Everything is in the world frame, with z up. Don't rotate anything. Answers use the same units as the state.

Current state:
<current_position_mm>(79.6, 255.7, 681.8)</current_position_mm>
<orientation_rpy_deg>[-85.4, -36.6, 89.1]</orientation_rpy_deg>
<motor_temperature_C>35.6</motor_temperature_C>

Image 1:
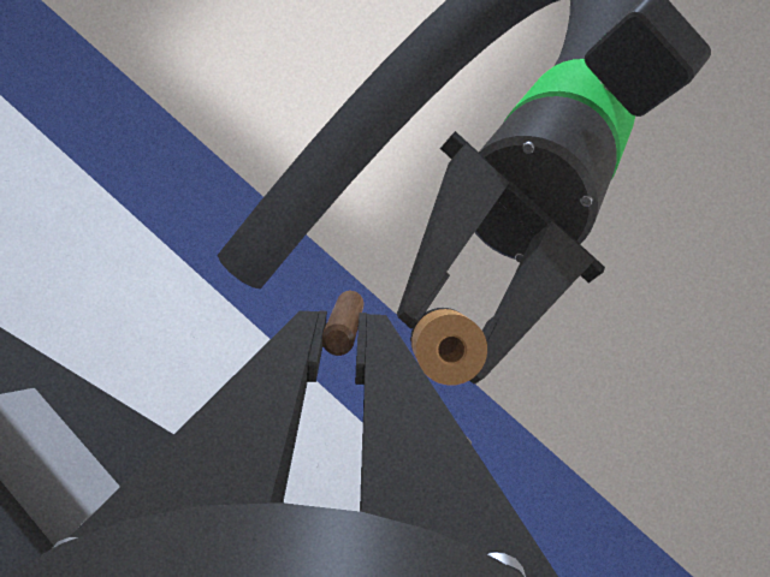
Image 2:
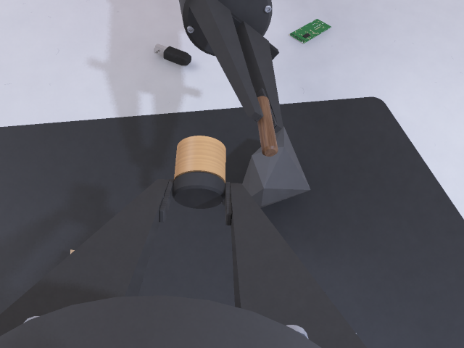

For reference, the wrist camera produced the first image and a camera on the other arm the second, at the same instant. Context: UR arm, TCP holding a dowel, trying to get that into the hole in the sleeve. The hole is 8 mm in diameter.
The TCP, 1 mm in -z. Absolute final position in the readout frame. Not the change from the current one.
(79.6, 255.7, 680.8)
